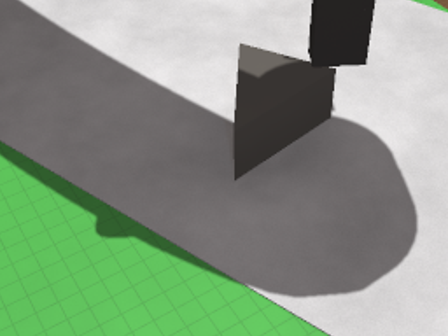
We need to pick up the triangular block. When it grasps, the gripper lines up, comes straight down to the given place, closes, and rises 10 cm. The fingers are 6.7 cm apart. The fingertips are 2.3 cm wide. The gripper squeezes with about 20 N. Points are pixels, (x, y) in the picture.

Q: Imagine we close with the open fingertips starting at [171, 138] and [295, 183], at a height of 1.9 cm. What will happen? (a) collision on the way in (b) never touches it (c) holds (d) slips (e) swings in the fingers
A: c
